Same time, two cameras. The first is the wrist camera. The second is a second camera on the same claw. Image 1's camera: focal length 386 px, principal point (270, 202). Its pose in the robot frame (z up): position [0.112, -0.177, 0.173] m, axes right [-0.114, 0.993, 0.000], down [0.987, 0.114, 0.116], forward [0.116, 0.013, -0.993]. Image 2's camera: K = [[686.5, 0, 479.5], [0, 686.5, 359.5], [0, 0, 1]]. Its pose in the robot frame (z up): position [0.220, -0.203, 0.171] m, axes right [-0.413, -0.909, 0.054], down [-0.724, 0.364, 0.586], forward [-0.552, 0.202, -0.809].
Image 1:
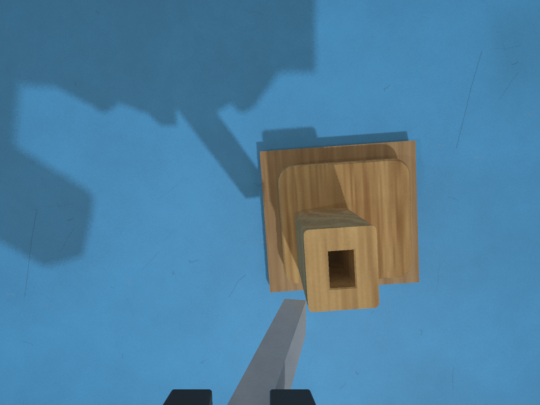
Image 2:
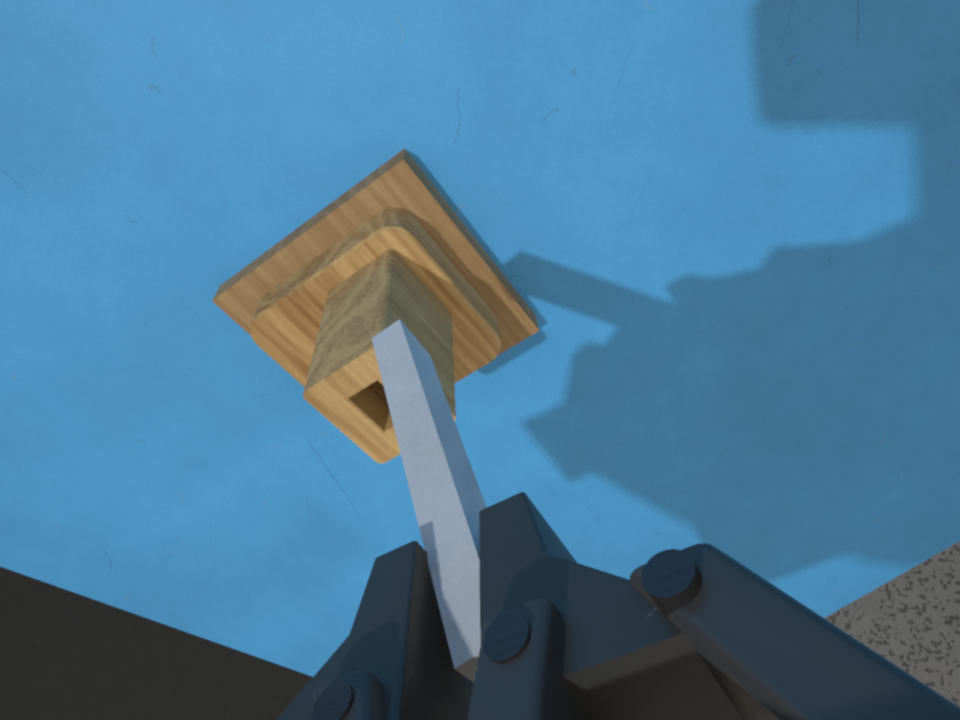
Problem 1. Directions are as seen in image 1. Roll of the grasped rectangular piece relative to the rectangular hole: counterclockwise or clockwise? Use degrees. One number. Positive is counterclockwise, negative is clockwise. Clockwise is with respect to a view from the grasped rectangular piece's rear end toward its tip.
-4
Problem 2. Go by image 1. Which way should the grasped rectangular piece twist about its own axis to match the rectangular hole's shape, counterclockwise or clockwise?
counterclockwise
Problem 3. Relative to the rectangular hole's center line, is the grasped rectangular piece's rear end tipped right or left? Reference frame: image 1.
left
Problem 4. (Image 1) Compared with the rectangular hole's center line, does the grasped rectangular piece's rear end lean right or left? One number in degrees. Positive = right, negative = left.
-9
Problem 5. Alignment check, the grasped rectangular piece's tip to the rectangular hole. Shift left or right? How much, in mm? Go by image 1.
right, 17.6 mm
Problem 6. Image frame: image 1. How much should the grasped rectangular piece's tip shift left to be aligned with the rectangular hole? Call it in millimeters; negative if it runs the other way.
-17.6
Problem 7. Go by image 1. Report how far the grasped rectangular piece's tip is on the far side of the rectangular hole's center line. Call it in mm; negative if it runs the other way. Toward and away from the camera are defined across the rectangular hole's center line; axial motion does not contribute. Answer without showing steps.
7.1
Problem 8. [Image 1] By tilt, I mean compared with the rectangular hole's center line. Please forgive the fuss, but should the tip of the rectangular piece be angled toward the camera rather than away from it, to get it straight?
Yes
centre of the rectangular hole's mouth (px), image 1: (341, 269)
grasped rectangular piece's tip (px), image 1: (295, 316)
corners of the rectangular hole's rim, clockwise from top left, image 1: (328, 251), (354, 249), (355, 287), (330, 288)
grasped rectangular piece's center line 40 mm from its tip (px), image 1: (267, 388)
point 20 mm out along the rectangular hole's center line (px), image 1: (357, 292)
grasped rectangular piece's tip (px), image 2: (401, 346)
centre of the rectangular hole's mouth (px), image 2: (381, 407)
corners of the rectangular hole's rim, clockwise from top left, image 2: (348, 399), (377, 381), (413, 415), (384, 432)
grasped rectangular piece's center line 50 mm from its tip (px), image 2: (464, 548)
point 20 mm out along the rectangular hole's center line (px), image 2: (374, 478)
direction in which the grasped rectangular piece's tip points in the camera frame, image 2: [-0.25, -0.53, 0.81]
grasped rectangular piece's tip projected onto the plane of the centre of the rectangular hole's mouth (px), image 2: (402, 333)
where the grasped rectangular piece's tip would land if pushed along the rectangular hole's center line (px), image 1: (294, 310)
